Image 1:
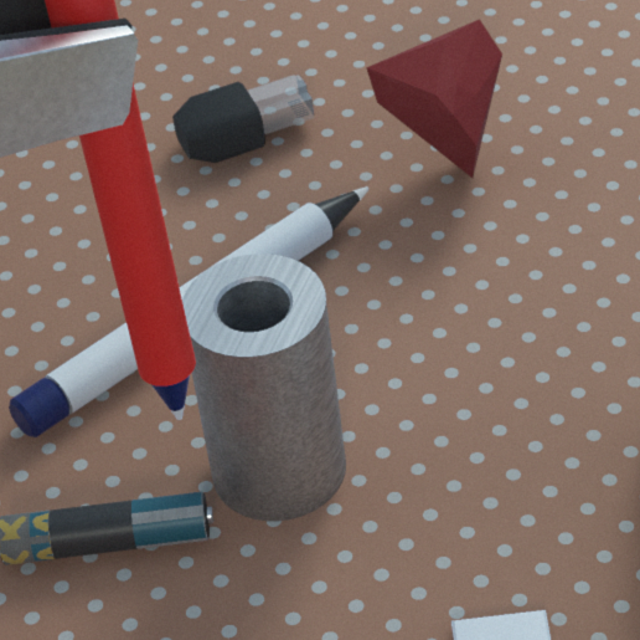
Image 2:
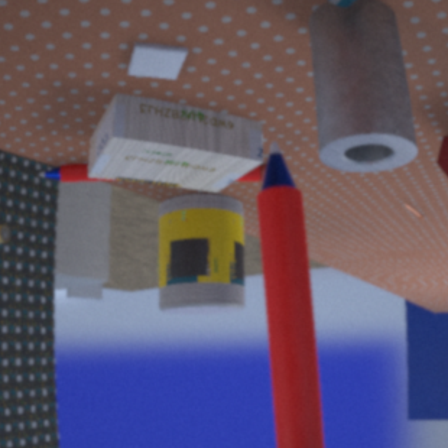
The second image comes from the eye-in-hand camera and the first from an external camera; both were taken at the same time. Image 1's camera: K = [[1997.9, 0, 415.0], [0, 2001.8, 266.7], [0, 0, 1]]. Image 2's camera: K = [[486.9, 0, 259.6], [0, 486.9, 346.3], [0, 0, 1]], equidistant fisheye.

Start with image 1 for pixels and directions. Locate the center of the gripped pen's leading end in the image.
[179, 417]

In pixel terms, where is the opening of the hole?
[253, 303]

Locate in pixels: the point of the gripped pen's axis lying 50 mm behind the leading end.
[130, 213]

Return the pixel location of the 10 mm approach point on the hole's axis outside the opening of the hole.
[247, 268]

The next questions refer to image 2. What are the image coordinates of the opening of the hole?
[368, 154]

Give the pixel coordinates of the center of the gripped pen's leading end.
[274, 142]

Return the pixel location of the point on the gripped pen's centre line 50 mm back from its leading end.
[293, 351]

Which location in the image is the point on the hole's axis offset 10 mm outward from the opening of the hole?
[371, 185]

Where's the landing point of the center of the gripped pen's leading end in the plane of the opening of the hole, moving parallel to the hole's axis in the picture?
[272, 111]

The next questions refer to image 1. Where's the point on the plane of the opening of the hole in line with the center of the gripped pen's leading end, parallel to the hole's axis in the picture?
[185, 448]

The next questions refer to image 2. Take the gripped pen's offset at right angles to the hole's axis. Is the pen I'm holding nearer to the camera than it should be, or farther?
It's nearer than it should be.

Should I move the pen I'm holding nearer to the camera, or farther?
I should move it farther.

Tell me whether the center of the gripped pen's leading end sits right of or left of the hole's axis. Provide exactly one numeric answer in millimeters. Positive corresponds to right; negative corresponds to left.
-25

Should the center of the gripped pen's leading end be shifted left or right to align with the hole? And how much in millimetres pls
right, 25 mm

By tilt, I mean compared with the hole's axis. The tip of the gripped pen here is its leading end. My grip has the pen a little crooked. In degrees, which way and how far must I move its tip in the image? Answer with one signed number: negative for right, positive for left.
-3°

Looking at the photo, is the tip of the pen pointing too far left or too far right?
It's pointing too far left.

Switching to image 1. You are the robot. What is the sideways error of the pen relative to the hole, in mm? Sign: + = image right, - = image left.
-18 mm

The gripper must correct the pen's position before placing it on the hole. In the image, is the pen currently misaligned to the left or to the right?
To the left

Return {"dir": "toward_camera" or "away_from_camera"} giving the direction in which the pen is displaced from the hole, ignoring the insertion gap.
{"dir": "toward_camera"}

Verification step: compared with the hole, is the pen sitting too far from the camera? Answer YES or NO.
NO
